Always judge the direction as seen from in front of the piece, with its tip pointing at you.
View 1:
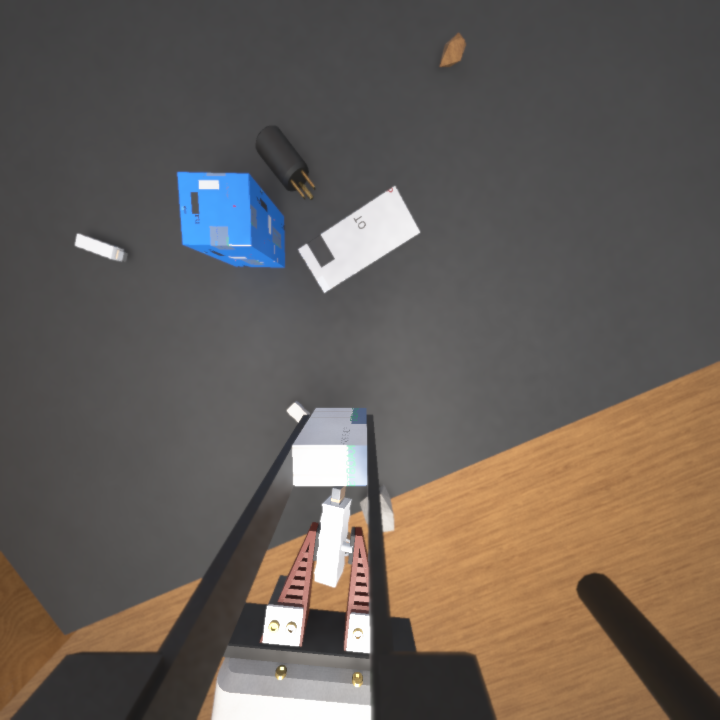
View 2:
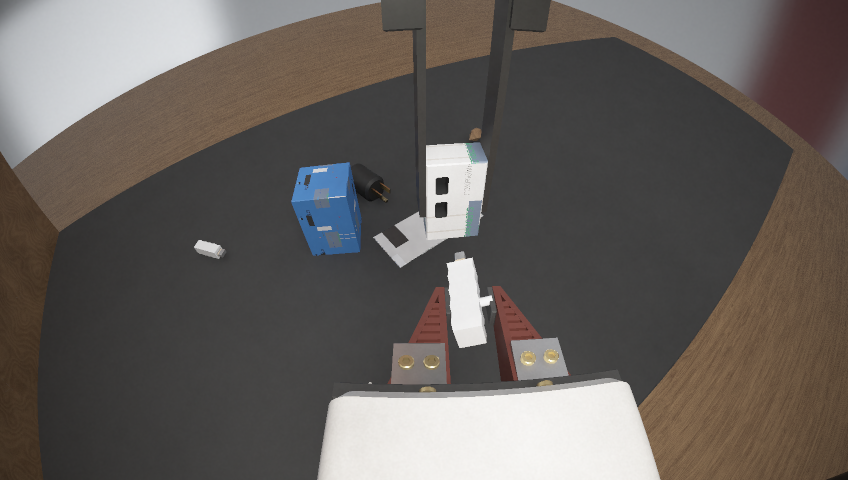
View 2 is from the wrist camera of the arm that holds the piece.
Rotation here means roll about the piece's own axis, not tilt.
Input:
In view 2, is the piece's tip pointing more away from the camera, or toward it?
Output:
away

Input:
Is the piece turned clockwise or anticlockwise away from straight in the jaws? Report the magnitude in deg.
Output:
15.7° clockwise
